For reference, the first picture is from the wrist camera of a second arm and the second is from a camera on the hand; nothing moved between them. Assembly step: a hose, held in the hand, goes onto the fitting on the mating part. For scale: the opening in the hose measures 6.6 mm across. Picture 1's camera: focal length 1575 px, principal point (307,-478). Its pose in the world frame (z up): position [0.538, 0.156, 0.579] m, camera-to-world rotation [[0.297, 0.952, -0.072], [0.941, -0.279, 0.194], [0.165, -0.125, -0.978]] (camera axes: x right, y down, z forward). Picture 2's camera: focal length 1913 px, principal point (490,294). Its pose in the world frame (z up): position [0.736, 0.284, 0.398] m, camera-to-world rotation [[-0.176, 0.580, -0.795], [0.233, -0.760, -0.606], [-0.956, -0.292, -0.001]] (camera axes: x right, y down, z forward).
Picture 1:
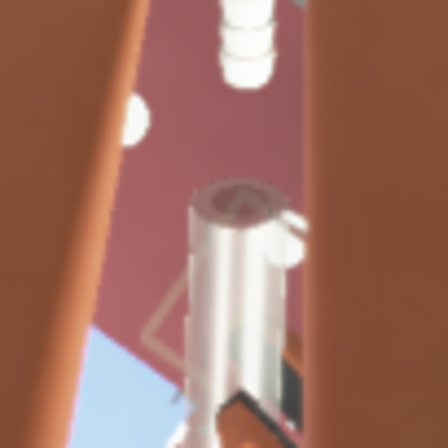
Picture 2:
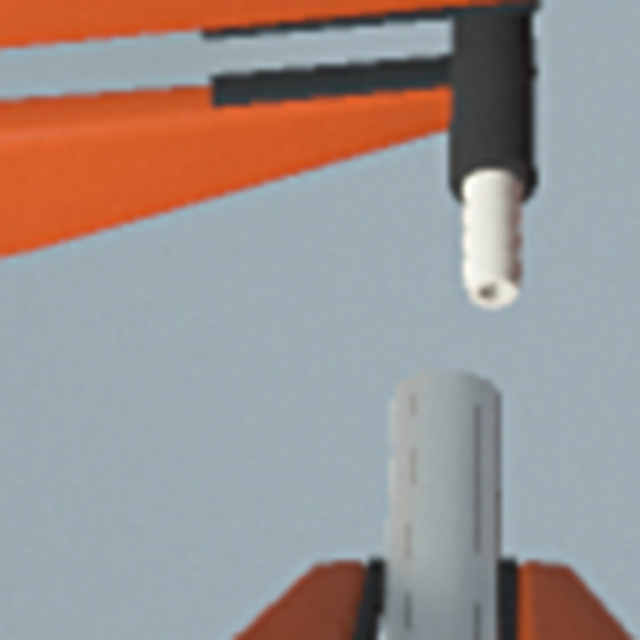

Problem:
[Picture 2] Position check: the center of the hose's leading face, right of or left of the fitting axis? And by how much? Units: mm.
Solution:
4.5 mm left
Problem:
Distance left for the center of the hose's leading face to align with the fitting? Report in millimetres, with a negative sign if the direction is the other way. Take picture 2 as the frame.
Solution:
-4.5
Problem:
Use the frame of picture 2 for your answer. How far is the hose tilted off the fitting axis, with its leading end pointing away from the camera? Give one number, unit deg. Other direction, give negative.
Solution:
-1.9
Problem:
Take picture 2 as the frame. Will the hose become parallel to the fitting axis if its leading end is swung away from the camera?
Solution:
yes
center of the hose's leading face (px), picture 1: (240,200)
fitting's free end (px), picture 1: (246,76)
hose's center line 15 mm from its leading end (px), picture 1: (235,329)
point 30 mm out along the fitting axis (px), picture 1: (245,327)
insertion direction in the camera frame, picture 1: [0.01, -0.99, -0.11]
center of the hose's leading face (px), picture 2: (447,396)
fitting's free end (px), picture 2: (493,292)
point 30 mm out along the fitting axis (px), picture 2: (494,556)
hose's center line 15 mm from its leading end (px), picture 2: (443,534)
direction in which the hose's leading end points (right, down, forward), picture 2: [0.01, -0.83, 0.56]
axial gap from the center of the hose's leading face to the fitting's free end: 12.1 mm
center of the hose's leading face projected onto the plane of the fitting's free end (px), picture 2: (448,295)
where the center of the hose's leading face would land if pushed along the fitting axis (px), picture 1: (240,95)
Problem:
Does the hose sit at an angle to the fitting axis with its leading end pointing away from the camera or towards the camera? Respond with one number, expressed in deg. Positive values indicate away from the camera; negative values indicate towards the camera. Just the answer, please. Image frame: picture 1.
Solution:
0.6
